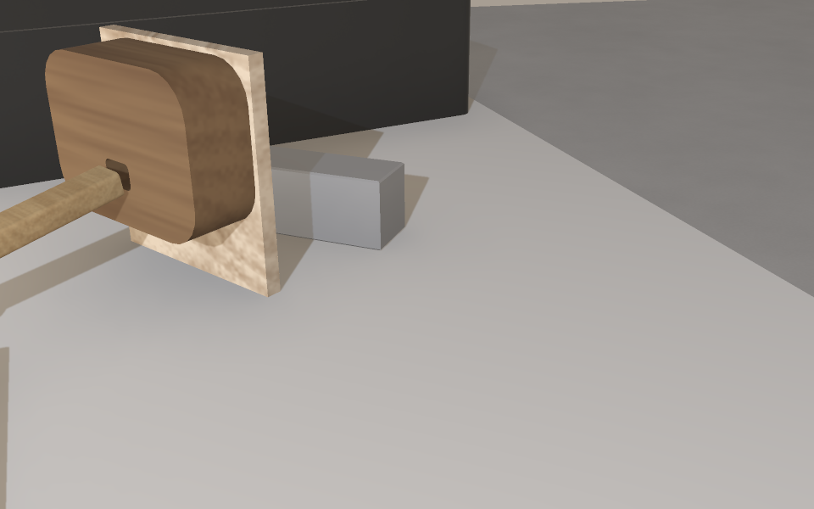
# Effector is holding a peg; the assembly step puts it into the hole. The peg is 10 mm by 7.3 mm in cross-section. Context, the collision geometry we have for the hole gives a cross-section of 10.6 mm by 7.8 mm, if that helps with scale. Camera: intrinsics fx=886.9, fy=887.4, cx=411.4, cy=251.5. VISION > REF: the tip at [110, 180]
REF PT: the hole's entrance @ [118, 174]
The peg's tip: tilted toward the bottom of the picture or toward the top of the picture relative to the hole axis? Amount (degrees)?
8° up
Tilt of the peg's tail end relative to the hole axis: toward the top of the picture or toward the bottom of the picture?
Down
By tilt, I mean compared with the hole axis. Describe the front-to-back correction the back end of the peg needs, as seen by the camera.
Leaning toward the camera
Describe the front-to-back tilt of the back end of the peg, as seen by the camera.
Leaning away from the camera
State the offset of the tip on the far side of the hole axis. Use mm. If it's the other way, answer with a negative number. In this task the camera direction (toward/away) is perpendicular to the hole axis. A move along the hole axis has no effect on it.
0
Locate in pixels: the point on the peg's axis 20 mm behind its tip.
[47, 211]
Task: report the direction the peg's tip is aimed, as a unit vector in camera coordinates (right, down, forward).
[0.61, -0.46, 0.64]
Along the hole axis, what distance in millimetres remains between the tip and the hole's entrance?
2 mm
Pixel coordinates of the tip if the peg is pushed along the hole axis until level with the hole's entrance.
[118, 178]
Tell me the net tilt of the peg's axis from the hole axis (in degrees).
9
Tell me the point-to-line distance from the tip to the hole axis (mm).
1
